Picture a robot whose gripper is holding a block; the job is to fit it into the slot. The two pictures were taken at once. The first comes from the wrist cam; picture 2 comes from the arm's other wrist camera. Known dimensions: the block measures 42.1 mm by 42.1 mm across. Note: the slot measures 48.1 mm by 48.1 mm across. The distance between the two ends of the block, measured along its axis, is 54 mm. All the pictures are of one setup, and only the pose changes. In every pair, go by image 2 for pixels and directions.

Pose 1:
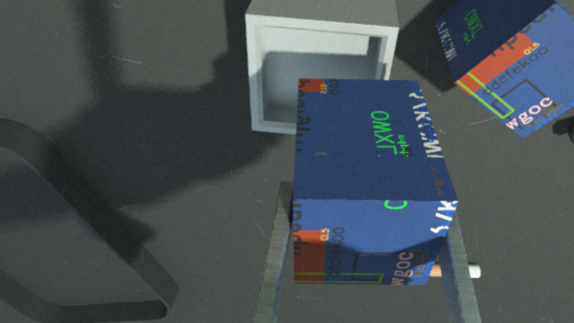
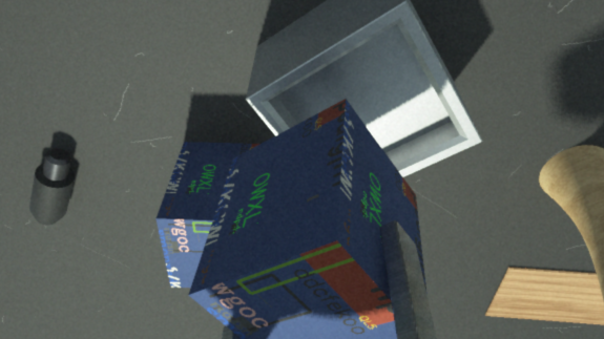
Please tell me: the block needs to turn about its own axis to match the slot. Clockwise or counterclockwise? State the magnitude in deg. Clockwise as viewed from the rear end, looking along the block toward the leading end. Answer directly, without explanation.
2° clockwise
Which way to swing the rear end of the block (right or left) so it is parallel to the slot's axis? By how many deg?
5° right
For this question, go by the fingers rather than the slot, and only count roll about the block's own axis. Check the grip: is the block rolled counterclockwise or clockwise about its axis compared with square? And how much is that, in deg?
0°
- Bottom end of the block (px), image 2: (323, 176)
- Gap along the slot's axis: 21.7 mm

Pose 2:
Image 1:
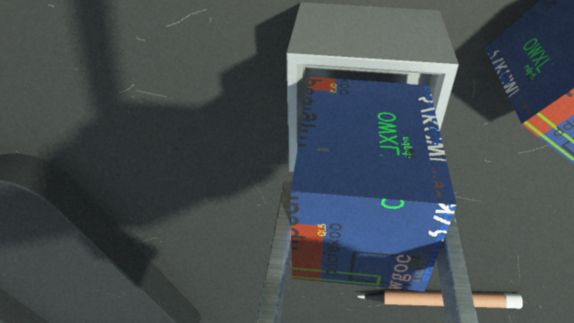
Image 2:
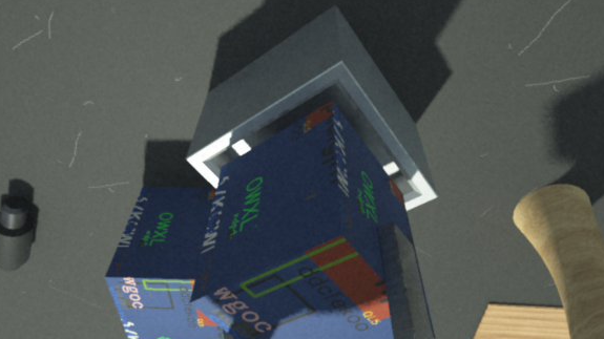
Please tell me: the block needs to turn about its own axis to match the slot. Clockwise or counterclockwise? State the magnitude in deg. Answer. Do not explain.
0°
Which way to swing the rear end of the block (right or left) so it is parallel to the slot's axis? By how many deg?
0°
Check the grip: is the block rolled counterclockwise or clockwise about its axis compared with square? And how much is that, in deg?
0°
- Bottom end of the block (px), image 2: (312, 179)
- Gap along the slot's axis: 0.7 mm

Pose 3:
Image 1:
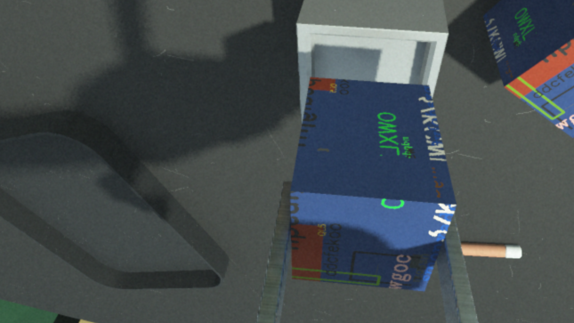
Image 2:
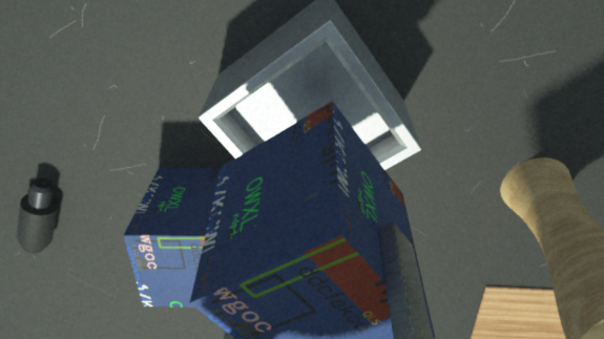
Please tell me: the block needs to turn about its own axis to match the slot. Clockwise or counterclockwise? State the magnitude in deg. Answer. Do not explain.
1° counterclockwise
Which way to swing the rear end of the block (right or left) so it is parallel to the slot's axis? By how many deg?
1° left
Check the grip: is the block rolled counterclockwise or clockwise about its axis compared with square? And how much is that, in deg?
0°
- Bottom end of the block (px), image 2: (312, 179)
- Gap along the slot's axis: 27.3 mm

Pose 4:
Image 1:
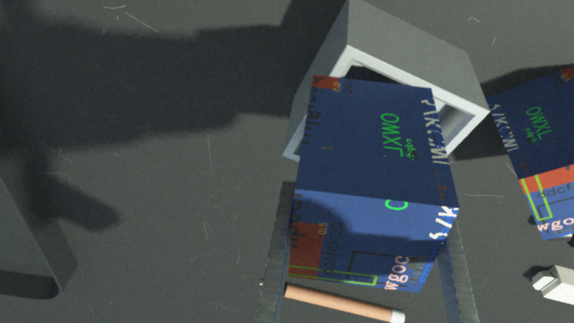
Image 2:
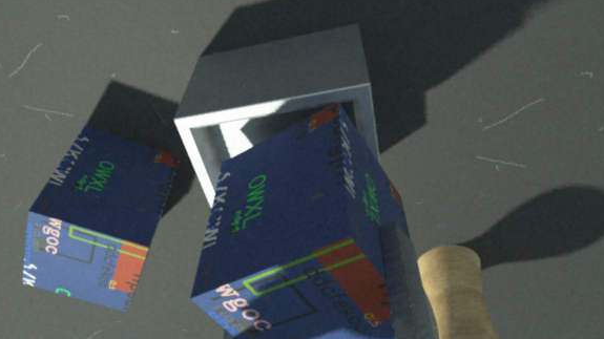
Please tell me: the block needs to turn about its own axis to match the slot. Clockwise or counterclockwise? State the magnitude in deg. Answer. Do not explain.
20° clockwise
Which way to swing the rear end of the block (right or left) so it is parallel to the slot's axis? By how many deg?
0°
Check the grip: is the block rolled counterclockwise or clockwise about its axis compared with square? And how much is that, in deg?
3° clockwise
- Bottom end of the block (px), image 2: (312, 179)
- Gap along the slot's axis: 0.2 mm

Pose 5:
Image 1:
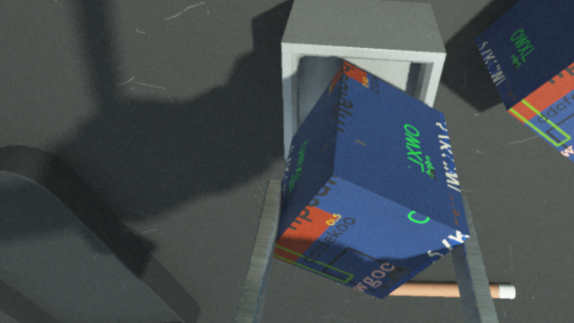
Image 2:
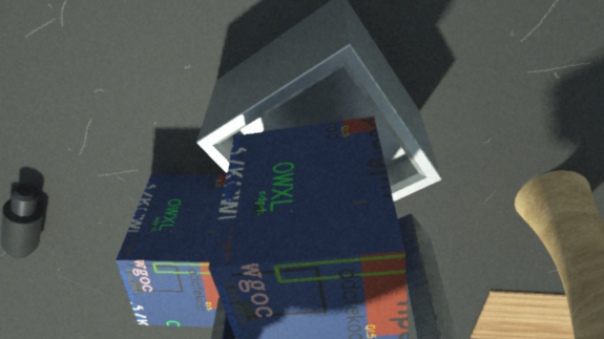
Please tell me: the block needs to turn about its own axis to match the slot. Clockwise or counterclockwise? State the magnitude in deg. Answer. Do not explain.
26° counterclockwise
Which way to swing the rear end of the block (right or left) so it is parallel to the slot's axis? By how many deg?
1° left
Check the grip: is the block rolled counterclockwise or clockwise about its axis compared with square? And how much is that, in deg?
26° clockwise
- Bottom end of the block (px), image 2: (311, 180)
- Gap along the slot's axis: 7.8 mm
